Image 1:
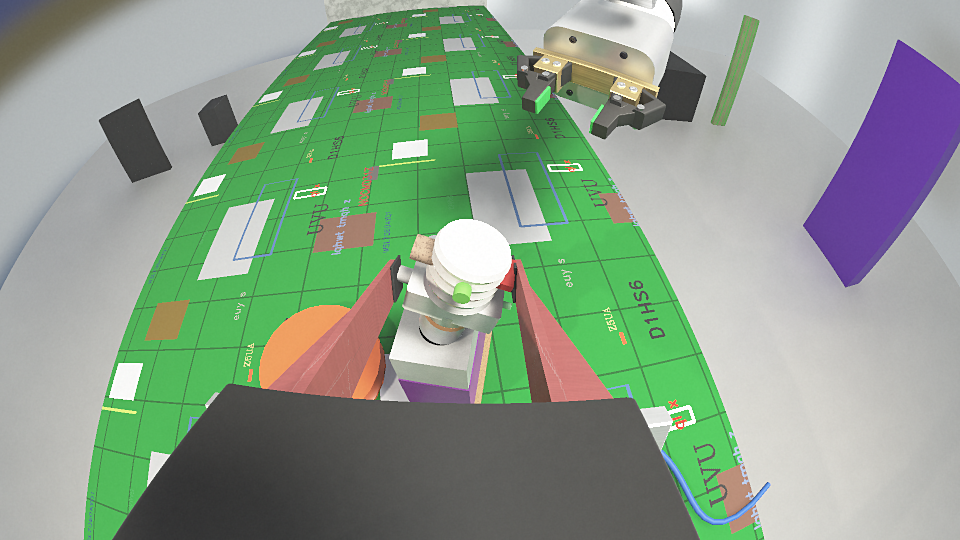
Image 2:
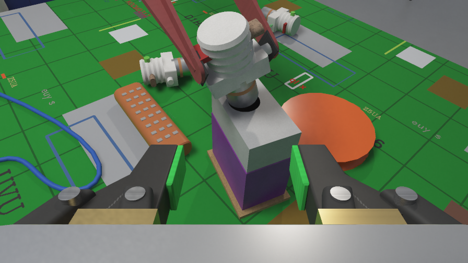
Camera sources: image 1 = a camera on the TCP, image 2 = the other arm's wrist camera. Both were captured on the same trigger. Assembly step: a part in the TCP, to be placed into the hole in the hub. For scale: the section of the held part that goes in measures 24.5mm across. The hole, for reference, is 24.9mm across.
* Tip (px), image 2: (242, 95)
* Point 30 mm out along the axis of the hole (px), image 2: (246, 68)
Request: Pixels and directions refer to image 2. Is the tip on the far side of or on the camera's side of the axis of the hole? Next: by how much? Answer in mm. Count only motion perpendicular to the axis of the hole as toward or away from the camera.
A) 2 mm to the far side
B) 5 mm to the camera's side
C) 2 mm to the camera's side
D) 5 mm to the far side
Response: A
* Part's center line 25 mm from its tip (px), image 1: (452, 298)
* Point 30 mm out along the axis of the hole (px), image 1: (436, 292)
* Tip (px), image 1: (441, 324)
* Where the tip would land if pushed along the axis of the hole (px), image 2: (242, 99)
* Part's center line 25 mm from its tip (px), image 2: (235, 73)
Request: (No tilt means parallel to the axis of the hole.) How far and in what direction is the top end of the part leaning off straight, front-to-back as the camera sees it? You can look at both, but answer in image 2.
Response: 11° toward the camera
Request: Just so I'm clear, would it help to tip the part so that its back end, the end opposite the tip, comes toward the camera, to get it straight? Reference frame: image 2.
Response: No
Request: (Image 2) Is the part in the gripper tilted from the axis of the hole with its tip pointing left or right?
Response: Right
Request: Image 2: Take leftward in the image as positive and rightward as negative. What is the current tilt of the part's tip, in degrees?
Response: -14°
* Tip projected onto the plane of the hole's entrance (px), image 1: (441, 328)
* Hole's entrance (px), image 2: (244, 100)
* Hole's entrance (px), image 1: (441, 325)
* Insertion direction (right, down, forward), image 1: [0.00, 0.63, 0.78]
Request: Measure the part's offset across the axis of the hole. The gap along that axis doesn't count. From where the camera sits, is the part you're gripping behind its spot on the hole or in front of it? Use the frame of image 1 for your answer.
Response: In front
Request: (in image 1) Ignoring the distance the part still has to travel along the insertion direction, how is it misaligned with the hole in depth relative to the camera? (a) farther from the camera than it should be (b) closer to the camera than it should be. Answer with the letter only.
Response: b
